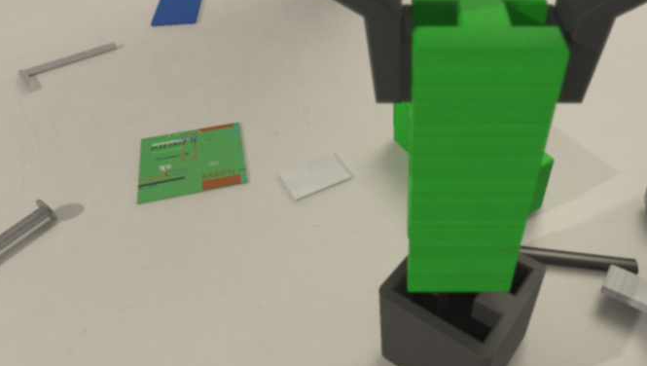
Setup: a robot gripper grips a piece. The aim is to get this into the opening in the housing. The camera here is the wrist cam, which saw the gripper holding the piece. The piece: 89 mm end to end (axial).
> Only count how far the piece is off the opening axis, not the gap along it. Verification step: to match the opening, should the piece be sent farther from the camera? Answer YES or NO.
NO
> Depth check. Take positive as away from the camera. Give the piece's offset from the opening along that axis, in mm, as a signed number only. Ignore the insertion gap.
+4.2
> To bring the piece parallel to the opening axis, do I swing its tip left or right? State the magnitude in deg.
0°
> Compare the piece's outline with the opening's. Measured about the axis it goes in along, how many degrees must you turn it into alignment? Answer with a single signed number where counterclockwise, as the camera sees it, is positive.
-35 degrees
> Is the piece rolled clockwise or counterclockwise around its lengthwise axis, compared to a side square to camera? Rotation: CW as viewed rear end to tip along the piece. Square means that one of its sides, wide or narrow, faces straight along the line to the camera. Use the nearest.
counterclockwise
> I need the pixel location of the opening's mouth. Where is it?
(463, 279)
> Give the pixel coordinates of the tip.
(454, 253)
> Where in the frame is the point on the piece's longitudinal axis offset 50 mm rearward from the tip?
(467, 142)
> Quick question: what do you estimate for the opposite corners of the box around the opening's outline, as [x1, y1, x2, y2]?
[400, 228, 526, 340]
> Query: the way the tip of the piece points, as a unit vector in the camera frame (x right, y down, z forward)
[0.00, 0.71, 0.71]
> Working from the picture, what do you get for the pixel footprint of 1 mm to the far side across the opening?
2.3
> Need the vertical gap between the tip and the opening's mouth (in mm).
8.4 mm
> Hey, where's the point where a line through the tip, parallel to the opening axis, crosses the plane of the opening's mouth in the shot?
(452, 267)
